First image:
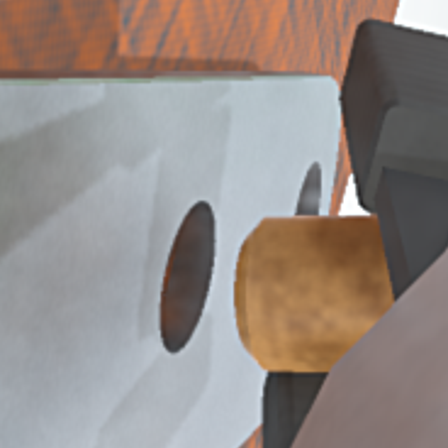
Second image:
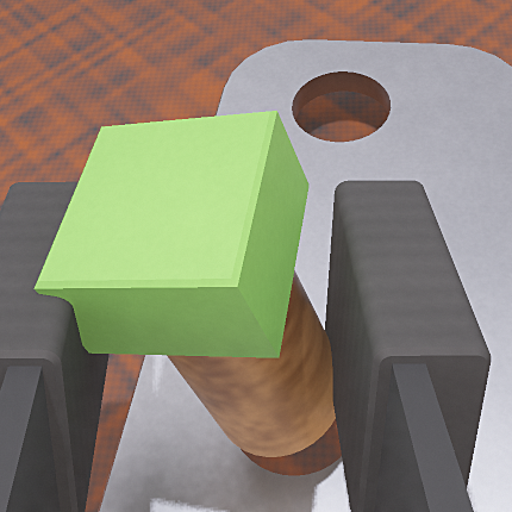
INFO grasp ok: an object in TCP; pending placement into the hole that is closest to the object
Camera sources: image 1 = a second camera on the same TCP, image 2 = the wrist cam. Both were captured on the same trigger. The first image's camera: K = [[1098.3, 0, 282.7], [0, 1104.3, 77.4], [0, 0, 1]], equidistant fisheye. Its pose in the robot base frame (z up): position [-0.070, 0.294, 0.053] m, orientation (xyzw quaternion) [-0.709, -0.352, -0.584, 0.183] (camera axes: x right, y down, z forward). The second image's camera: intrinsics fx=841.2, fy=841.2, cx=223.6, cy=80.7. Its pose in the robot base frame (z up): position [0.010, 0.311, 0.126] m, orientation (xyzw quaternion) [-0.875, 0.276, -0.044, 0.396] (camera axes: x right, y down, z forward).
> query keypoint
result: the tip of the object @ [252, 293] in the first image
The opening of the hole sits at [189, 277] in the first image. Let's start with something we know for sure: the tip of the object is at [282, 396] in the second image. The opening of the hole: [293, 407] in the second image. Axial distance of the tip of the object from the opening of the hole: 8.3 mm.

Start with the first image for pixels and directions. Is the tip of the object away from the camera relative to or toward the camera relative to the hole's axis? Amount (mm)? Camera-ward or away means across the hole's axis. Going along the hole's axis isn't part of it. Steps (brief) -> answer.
The first image: tip at [252, 293], hole at [189, 277]
The second image: tip at [282, 396], hole at [293, 407]
Let g be the gap along the axis, d the offset away from the first image's camera, and s the offset downward in the first image
s ≈ 0.3 mm
In the first image it looks 7.2 mm out along the axis: 0.95 g + 0.3 d = 7.2
In the second image it looks 1.5 mm out along the axis: 0.43 g + 0.76 d - 0.49 s = 1.5
Solving: g = 8.4 mm, d = -2.6 mm
Final answer: Toward, 2.6 mm
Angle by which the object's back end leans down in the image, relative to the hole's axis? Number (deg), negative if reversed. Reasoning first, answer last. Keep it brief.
Tip at [252, 293]
10 mm back along its center line: [340, 293]
If it were straight, that would be at [339, 311]
The difference has a component of 18.0 px up in the image
At about 9.23 px/mm, that's 18.0 / 9.23 = 2.0 mm
Its back end leans asin(2.0 / 10) = 12° that way, so its tip points down in the image
Final answer: -12
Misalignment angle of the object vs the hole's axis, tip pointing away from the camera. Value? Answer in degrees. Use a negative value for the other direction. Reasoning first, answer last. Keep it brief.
If it were straight, the object would be seen about 76° from end-on
It's seen about 73° from end-on
Its back end leans 76 - 73 = 3° toward the camera, so its tip points away from the camera
Final answer: +3
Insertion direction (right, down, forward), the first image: [-0.96, -0.15, 0.25]
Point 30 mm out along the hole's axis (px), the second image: [271, 286]
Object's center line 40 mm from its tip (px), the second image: [163, 202]
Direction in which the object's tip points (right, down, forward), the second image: [0.33, 0.71, 0.62]
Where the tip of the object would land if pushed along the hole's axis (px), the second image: [288, 424]
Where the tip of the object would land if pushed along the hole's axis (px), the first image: [182, 278]
